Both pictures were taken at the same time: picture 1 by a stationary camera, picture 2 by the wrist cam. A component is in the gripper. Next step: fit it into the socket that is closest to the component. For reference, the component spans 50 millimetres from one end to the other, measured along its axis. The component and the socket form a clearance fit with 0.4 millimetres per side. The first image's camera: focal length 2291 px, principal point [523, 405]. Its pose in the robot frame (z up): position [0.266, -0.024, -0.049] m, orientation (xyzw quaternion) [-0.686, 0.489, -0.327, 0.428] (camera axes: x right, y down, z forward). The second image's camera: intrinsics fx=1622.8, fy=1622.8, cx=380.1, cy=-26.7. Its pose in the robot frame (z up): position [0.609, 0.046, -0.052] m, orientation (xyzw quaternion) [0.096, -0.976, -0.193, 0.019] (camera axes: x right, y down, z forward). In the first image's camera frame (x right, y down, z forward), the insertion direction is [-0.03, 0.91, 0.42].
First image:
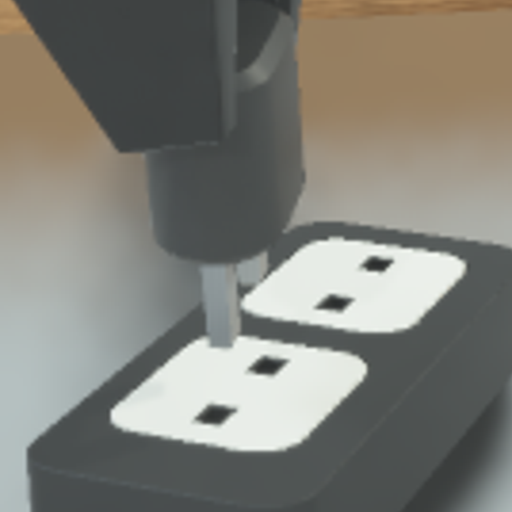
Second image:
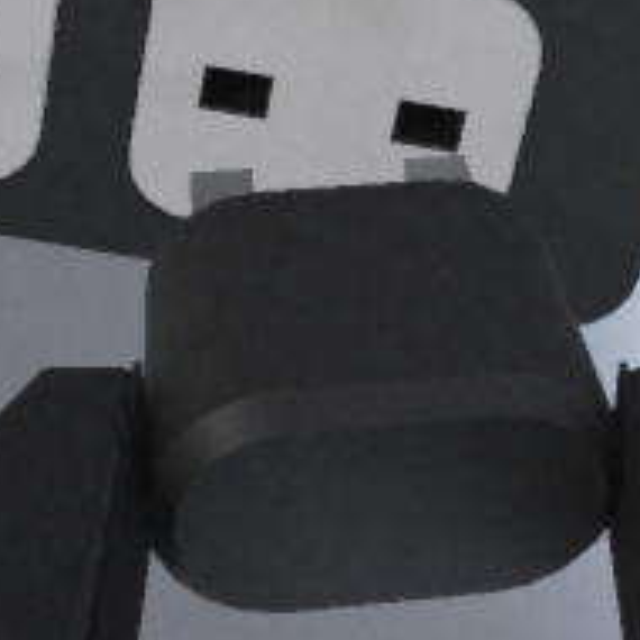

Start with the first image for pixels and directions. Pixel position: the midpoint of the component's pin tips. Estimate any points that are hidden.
[239, 308]

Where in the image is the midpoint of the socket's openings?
[242, 389]

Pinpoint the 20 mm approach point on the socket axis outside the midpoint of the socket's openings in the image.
[239, 282]

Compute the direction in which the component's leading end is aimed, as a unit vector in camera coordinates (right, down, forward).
[0.01, 0.85, 0.53]

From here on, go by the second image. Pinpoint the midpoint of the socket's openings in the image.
[332, 109]

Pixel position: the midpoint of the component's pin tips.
[327, 177]

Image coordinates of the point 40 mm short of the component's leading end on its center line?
[377, 431]

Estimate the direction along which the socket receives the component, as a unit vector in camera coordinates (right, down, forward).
[0.00, -0.38, 0.92]

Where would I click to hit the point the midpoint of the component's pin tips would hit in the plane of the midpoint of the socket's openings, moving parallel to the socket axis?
[332, 110]

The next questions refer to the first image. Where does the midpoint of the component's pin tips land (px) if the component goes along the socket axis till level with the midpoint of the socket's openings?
[241, 389]

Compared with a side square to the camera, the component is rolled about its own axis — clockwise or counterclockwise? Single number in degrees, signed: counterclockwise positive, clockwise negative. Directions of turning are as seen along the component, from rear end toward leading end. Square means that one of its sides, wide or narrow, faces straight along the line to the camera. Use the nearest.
-15

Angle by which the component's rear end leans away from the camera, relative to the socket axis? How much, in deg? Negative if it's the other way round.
-7

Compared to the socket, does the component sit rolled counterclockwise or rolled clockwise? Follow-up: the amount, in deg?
counterclockwise, 11 deg

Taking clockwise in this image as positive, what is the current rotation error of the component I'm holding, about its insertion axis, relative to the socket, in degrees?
-11°

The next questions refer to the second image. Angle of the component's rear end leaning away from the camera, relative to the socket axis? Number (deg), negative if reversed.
1
